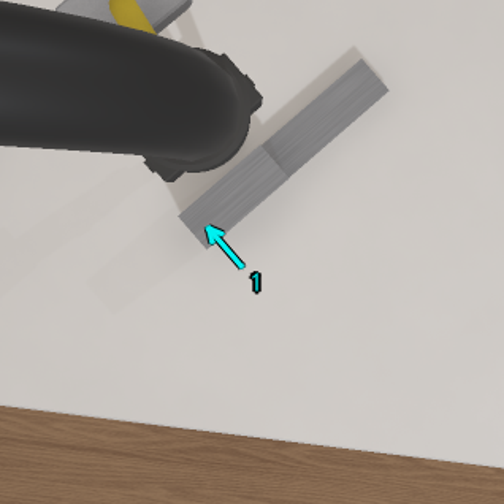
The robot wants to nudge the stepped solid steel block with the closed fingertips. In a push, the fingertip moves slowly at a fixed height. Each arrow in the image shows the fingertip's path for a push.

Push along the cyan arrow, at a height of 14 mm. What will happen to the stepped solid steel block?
It slides, and turns clockwise by about 10° (seen from above).
